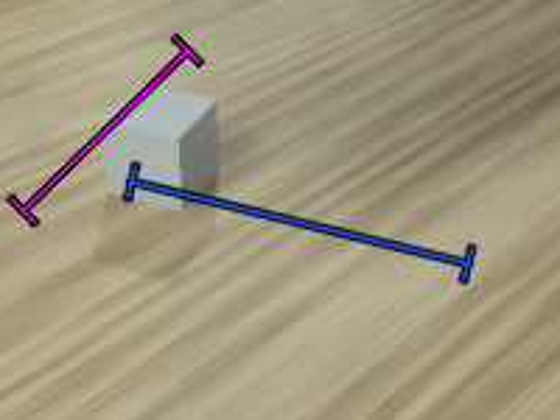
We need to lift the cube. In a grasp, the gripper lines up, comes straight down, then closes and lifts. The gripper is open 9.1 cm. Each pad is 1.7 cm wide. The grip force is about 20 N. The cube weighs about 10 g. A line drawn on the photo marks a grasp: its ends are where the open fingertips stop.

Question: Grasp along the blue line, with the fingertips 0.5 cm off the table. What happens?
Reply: A finger hits the cube on the way in.
